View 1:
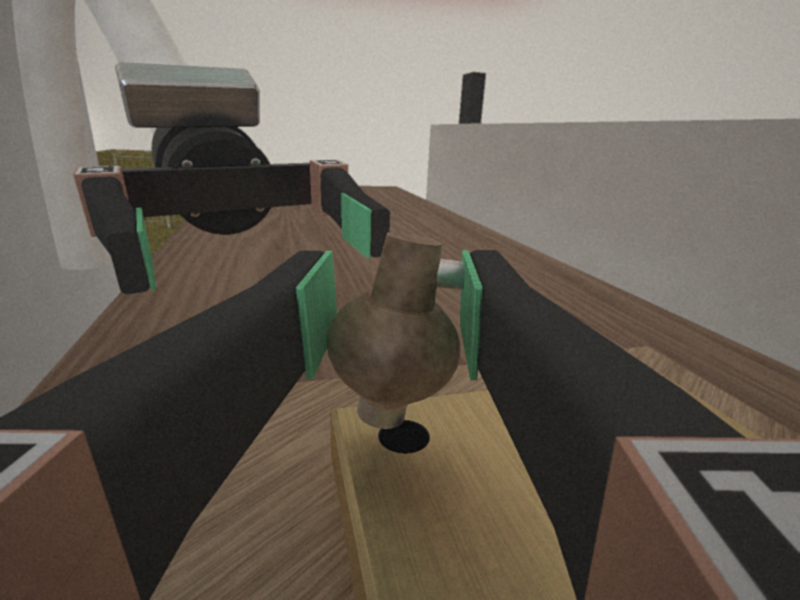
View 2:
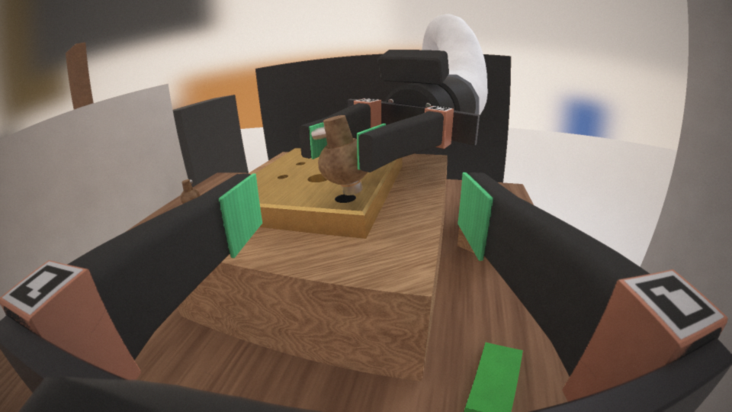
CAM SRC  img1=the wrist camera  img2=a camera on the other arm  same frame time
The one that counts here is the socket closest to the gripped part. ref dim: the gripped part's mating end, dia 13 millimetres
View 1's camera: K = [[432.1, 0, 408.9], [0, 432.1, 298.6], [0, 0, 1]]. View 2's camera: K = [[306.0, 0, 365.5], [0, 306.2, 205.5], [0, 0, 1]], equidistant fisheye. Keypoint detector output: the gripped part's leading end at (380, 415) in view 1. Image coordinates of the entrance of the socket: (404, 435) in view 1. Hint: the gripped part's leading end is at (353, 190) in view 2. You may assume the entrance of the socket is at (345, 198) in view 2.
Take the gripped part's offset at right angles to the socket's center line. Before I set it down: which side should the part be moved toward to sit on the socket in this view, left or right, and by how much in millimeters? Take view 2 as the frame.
Left, 5.3 millimeters

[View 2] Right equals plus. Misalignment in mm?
5.3 mm
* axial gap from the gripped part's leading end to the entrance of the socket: 0.0064 m

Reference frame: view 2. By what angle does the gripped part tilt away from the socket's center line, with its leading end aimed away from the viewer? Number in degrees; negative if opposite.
-0.8
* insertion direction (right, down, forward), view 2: [0.06, 0.90, 0.44]
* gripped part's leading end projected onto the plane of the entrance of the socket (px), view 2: (353, 199)
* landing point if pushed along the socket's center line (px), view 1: (379, 435)
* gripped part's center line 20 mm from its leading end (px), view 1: (393, 346)
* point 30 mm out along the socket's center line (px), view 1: (409, 336)

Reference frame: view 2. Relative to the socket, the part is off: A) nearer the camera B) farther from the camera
A

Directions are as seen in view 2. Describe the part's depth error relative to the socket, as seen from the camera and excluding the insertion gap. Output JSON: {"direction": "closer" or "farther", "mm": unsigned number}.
{"direction": "closer", "mm": 3.8}
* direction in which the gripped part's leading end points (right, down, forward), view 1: [-0.19, 0.94, 0.27]
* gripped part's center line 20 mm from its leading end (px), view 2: (345, 161)
